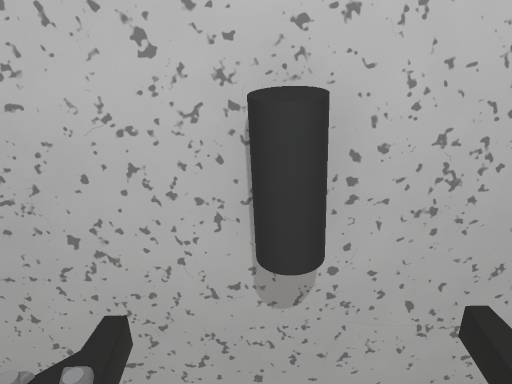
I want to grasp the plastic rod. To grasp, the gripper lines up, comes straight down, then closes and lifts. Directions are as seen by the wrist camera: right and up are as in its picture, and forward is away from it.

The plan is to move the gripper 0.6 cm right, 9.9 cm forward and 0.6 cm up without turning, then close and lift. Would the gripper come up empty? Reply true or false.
false

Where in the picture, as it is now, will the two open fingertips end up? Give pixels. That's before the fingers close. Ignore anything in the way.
(199, 254) and (377, 249)

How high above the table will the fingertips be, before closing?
2.2 cm

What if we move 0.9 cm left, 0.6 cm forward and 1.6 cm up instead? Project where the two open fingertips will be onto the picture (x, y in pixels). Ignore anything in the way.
(106, 272) and (421, 264)

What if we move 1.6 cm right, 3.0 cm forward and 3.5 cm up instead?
(199, 205) and (462, 197)
